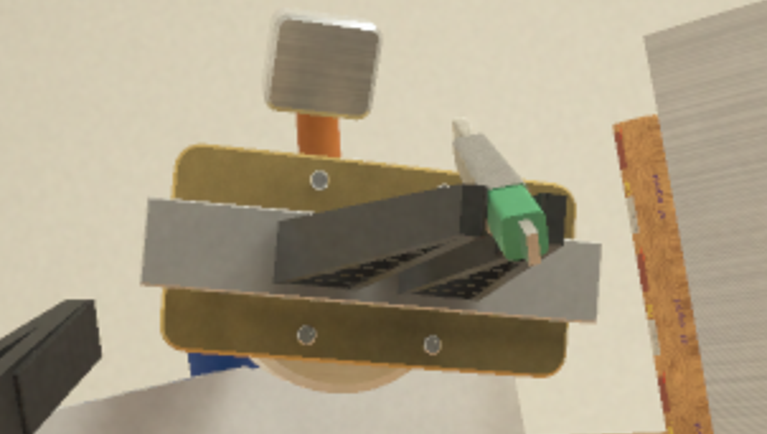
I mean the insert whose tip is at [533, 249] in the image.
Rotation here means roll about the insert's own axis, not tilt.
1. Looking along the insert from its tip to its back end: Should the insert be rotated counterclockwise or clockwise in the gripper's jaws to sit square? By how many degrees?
18 degrees clockwise

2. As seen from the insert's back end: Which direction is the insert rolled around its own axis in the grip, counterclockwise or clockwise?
Clockwise
